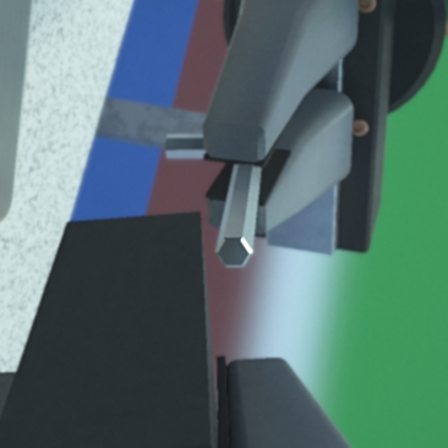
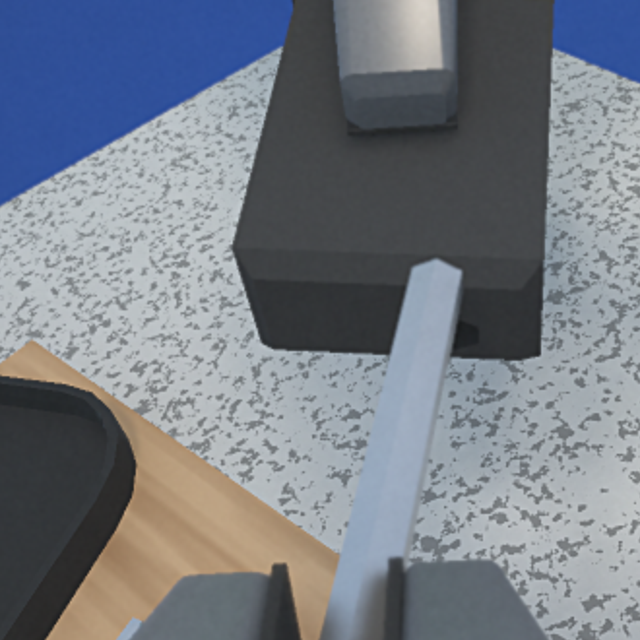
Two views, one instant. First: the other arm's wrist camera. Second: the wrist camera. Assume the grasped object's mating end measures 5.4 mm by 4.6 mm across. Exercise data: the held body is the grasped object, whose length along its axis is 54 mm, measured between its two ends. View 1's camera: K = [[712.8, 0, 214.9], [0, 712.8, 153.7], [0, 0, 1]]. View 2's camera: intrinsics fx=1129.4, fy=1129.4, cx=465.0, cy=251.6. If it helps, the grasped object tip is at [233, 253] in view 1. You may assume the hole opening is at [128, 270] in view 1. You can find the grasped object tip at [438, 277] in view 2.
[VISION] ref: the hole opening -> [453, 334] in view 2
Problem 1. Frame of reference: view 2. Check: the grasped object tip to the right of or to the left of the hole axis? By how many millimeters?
left, 2.1 mm
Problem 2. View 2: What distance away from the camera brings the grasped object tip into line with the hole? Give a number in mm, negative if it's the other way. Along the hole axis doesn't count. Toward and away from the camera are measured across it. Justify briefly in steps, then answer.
View 2: tip at [438, 277], hole at [453, 334]
View 1: tip at [233, 253], hole at [128, 270]
Let g be the gap along the axis, d the offset away from view 2's camera, and s the offset to the right in view 2
s ≈ -2.1 mm
In view 2 it looks -5.2 mm out along the axis: 0.83 g + 0.56 d + 0.01 s = -5.2
In view 1 it looks 14.5 mm across the axis (right is positive): -0.94 d - 0.33 s = 14.5
Solving: g = 3.7 mm, d = -14.7 mm
Answer: 14.7
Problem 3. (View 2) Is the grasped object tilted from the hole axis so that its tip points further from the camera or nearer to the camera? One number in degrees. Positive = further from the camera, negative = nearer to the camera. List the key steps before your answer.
If it were straight, the grasped object would be seen about 53° from end-on
It's seen about 46° from end-on
Its rear end leans 53 - 46 = 7° nearer to the camera, so its tip points further from the camera
Answer: 7
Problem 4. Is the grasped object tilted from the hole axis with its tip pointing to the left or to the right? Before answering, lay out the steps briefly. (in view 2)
Tip at [438, 277]
30 mm back along its center line: [374, 557]
If it were straight, that would be at [404, 583]
The difference has a component of 31.1 px to the left
At about 13.04 px/mm, that's 31.1 / 13.04 = 2.4 mm
Its rear end leans asin(2.4 / 30) = 5° that way, so its tip points to the right
Answer: right
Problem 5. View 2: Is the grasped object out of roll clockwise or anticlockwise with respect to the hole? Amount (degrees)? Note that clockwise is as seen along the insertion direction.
anticlockwise, 1°
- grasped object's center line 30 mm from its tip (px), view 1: [245, 180]
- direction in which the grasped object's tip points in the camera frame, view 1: [-0.10, 0.31, -0.94]
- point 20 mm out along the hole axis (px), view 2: [437, 507]
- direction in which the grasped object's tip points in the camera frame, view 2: [0.14, -0.69, 0.71]
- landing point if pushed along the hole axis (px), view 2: [441, 247]
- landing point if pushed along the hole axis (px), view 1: [235, 265]
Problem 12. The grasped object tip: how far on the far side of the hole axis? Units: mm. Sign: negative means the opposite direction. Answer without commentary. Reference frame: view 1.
-0.8
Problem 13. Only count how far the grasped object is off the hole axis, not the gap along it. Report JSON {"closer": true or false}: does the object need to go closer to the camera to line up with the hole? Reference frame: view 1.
{"closer": false}
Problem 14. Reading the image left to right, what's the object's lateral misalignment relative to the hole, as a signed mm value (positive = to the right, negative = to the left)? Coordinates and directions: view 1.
+14.7 mm
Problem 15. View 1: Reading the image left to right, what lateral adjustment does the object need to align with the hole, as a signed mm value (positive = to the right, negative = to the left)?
-14.7 mm
